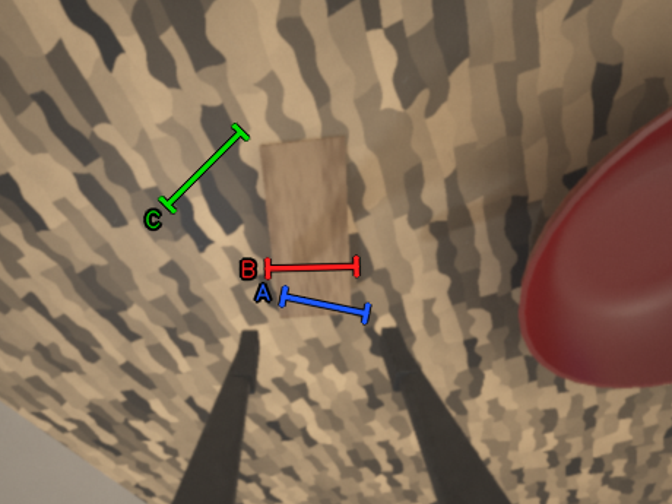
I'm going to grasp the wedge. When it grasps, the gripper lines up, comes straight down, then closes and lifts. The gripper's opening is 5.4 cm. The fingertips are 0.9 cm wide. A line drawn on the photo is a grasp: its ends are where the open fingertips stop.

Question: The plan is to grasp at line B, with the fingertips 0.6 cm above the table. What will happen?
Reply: It's held firmly, and lifts cleanly.
